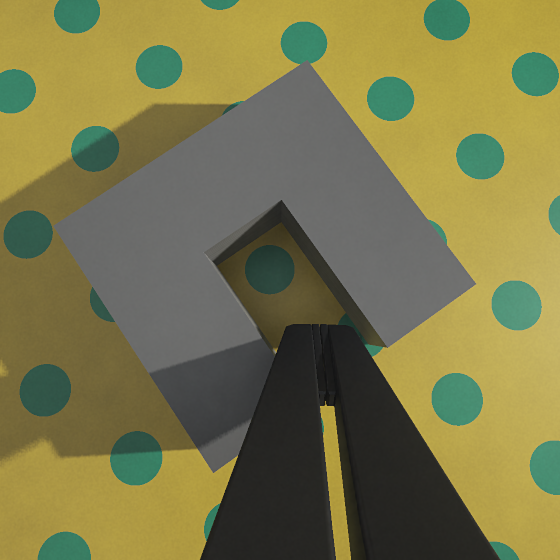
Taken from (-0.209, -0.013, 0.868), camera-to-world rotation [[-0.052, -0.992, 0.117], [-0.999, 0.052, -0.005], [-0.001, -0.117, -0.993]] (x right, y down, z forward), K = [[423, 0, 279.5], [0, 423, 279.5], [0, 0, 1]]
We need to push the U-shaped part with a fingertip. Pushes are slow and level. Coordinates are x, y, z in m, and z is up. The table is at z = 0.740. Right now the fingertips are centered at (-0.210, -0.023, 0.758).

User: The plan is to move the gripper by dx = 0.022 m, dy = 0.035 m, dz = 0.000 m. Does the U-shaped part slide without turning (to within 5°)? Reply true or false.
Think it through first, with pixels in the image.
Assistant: The push goes from (318, 329) to (182, 252).
In the image, it goes mostly left.
The center of mass is at (258, 252). Projected to the push's height, it's at (256, 247).
The push's line passes below the center of mass.
Pushing left, below the center of mass, turns it clockwise.
Answer: false
